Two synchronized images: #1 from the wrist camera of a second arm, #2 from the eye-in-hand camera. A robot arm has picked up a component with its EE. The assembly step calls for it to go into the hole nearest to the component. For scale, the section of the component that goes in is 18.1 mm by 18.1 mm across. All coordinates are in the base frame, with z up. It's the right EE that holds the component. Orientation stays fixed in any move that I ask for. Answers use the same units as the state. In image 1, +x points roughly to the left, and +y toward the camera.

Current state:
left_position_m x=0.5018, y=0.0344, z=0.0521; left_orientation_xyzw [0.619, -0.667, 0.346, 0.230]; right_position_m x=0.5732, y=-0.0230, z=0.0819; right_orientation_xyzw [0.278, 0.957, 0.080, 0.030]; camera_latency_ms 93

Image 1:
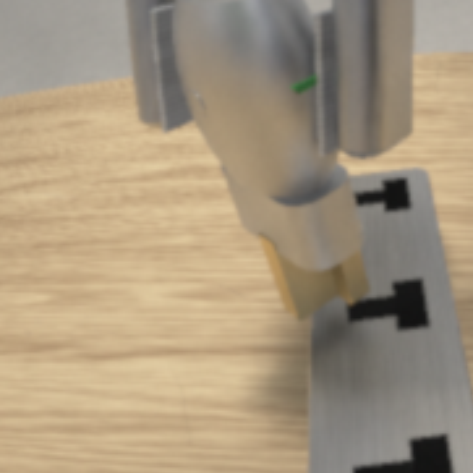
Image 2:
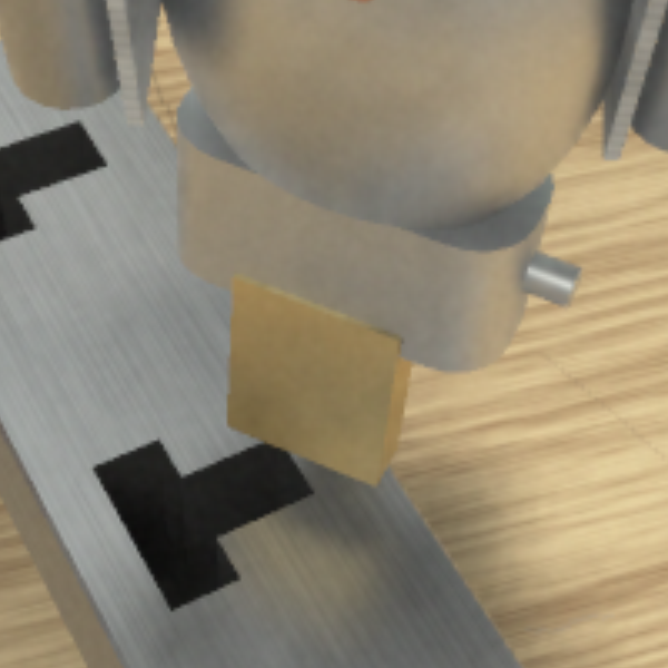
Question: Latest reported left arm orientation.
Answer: [0.619, -0.667, 0.346, 0.230]
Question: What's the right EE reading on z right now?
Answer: 0.0819 m
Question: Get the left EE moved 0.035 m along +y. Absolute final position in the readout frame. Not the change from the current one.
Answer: x=0.5018, y=0.0694, z=0.0521
